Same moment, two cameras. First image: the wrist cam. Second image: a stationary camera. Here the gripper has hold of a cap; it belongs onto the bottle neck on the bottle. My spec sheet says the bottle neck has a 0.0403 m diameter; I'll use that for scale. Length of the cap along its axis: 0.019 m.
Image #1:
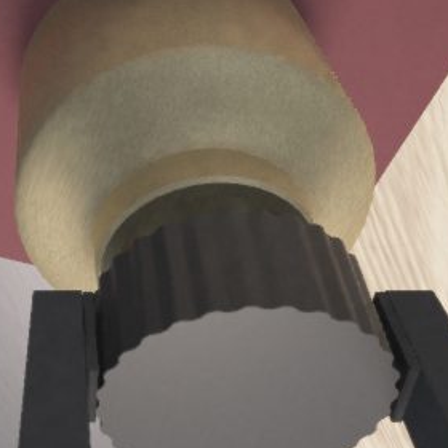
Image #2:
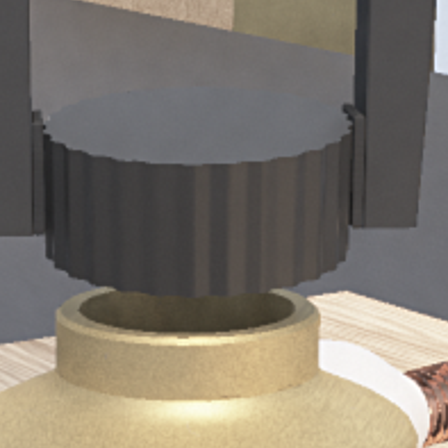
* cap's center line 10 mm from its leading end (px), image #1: (234, 354)
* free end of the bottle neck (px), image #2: (187, 307)
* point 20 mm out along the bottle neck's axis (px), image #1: (228, 353)
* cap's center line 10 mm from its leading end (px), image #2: (196, 184)

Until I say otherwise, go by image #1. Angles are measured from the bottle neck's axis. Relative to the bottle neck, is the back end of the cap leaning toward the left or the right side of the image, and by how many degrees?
Toward the left side, 2 degrees

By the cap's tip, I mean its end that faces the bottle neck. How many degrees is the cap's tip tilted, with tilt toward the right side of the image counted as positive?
2°

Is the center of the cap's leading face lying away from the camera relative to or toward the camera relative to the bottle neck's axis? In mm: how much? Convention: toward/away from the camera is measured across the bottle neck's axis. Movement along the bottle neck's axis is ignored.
0 mm
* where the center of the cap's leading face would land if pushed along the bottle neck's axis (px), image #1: (216, 270)

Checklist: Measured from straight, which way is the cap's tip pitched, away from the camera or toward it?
The tip is pitched 6° toward the camera.

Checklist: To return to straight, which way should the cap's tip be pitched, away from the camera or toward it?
The tip should be pitched 6° away from the camera.
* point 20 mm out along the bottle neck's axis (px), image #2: (187, 177)
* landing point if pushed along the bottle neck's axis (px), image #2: (195, 307)

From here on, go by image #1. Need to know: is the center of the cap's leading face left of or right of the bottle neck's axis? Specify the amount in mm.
1 mm right
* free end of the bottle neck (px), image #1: (208, 270)
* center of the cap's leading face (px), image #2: (196, 248)
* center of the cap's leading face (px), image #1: (225, 306)

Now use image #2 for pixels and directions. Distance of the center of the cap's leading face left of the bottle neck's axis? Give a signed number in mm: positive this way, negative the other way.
-1
